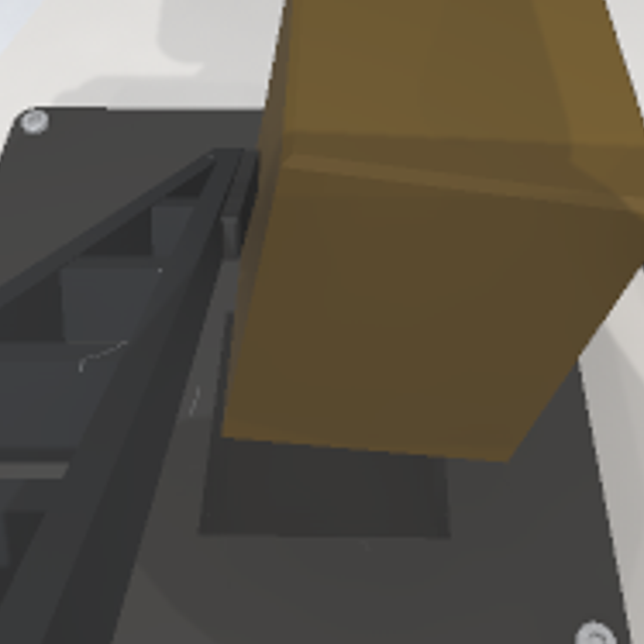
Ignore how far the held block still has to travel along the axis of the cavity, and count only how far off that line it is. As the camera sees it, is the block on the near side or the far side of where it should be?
the near side
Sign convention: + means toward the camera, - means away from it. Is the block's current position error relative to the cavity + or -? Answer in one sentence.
The error is +.
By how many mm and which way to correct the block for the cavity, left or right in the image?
6.0 mm left
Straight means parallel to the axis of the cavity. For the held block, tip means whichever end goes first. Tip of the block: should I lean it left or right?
Right.
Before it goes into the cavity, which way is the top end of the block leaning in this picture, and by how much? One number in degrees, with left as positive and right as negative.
-11°
